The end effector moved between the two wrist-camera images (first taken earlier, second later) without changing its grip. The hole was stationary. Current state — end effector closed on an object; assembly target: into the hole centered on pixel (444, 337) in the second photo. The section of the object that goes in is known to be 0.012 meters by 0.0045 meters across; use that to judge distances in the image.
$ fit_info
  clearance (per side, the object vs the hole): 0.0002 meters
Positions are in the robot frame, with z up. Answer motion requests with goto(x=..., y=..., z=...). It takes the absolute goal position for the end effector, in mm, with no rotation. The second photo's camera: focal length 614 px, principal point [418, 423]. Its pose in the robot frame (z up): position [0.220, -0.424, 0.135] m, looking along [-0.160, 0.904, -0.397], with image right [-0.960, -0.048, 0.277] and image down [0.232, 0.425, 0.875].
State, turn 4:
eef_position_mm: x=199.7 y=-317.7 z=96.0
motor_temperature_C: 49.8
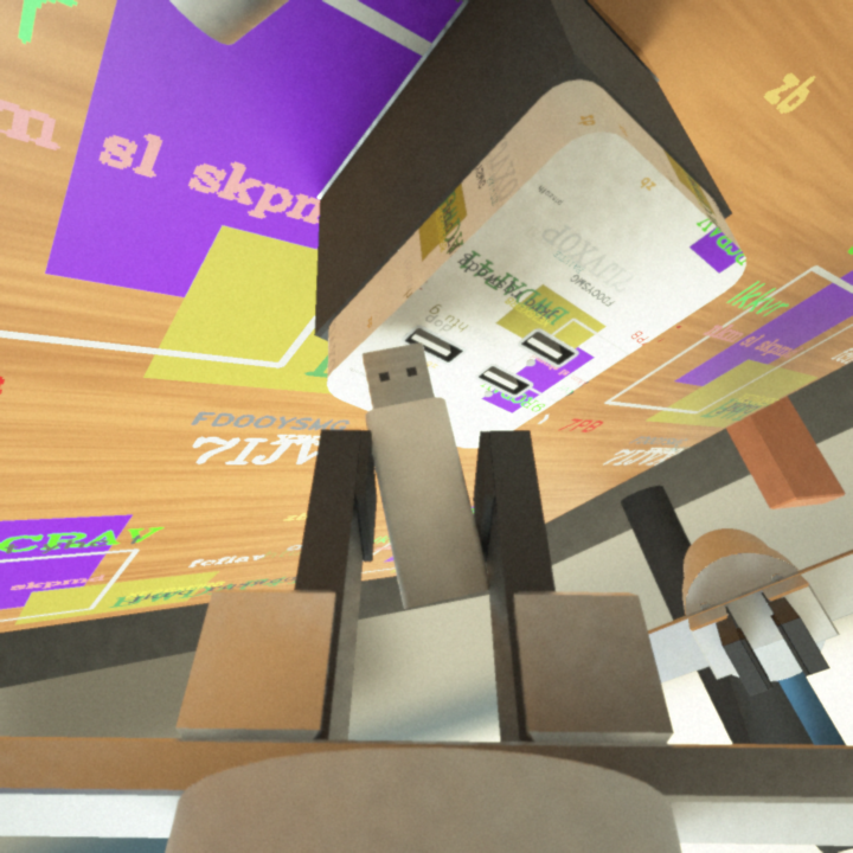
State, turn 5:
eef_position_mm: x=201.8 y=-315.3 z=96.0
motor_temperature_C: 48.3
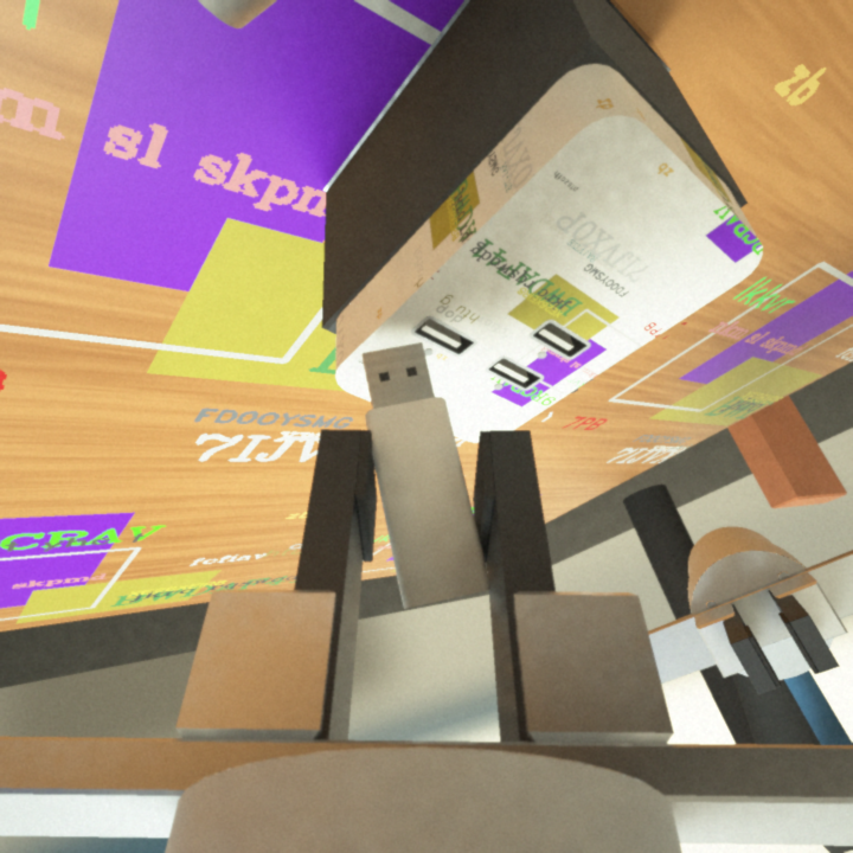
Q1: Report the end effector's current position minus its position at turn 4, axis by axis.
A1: x=2.1 y=2.4 z=0.0
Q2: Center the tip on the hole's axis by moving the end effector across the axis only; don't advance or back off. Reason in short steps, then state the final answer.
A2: Now at x=201.8 y=-315.3 z=96.0
Move by x=-10.7 y=2.0 z=2.8
x: 201.8 - 10.7 = 191.1
y: -315.3 + 2.0 = -313.3
z: 96.0 + 2.8 = 98.8
=> goto(x=191.1, y=-313.3, z=98.8)
